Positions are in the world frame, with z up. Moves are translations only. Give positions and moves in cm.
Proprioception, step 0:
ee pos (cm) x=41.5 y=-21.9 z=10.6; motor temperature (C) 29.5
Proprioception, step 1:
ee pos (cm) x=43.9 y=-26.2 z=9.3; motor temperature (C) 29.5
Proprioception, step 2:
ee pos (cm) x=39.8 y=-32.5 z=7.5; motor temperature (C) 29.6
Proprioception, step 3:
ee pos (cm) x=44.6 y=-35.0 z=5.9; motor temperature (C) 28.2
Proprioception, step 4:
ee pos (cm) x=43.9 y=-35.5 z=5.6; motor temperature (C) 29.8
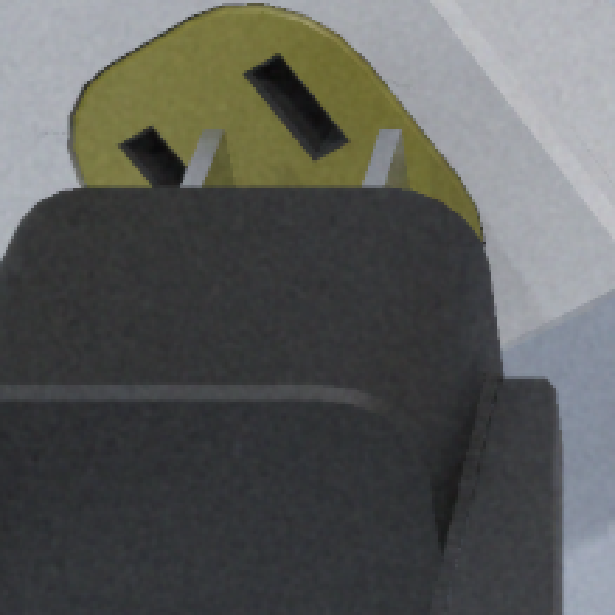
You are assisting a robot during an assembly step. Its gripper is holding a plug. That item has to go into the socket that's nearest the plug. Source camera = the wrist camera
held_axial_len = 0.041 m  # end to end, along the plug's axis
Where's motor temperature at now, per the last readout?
29.8 C

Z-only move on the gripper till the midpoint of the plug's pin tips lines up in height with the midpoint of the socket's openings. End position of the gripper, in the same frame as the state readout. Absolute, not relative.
x=43.9 y=-35.5 z=5.2

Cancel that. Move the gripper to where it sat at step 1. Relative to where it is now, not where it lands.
x=0.0 y=9.3 z=3.7
